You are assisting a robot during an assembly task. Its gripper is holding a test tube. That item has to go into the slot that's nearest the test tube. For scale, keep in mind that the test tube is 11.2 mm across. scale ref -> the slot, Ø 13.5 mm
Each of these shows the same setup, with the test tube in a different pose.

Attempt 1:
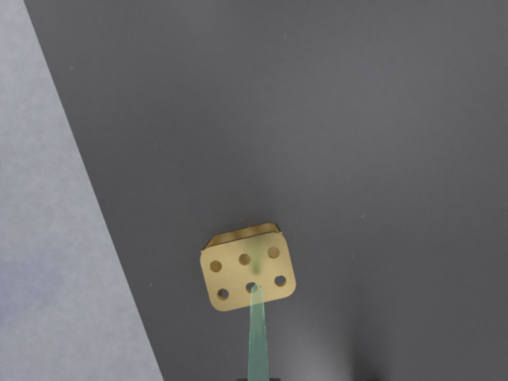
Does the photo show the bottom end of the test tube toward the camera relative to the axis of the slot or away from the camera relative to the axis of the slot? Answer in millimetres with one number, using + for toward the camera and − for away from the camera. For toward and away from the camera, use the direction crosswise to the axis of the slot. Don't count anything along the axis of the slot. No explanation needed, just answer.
9.6

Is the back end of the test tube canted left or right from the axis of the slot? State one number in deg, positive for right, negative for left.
-1

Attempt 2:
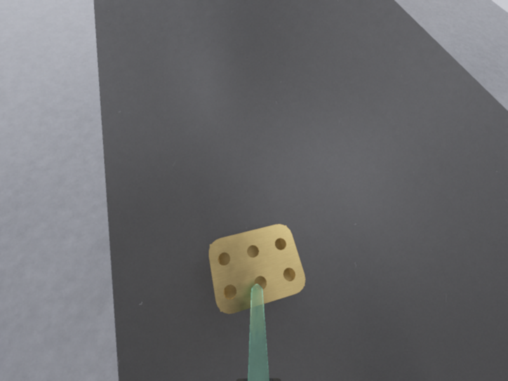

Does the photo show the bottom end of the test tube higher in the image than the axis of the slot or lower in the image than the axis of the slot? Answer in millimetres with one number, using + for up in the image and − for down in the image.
-1.6

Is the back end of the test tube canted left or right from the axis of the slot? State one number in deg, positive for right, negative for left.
-4

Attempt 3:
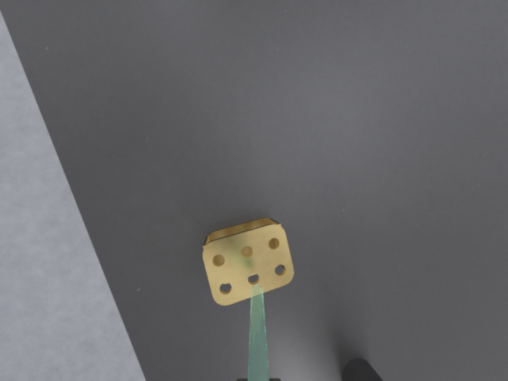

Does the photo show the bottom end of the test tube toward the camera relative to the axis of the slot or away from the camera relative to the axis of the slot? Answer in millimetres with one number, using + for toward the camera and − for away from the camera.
3.0

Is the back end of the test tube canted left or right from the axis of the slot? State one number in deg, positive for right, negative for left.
-10

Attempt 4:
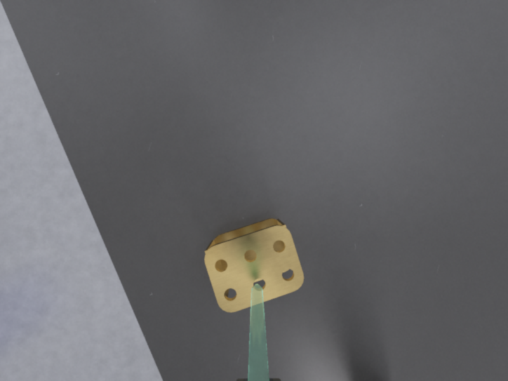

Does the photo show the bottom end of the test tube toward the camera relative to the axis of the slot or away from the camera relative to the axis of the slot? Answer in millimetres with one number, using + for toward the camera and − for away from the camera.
3.4

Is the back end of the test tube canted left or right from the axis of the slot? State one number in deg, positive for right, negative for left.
-3
